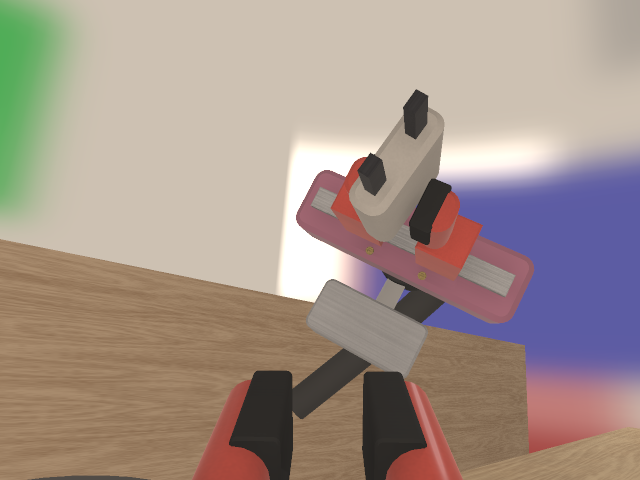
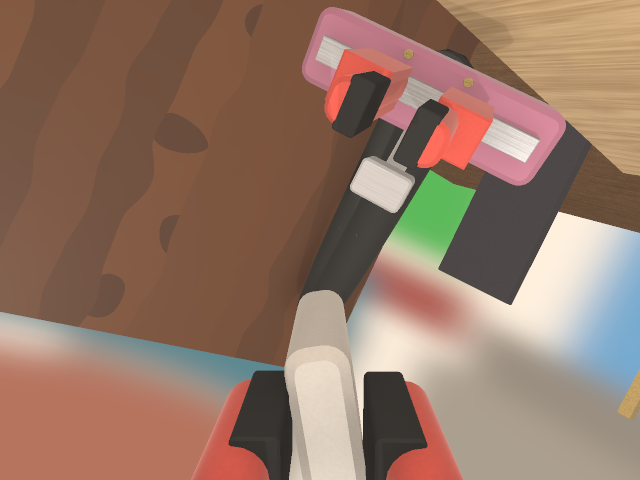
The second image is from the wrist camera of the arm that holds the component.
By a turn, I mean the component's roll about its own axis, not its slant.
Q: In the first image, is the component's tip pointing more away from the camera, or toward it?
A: toward

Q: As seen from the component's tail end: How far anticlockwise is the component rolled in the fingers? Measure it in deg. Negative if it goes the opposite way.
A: 9
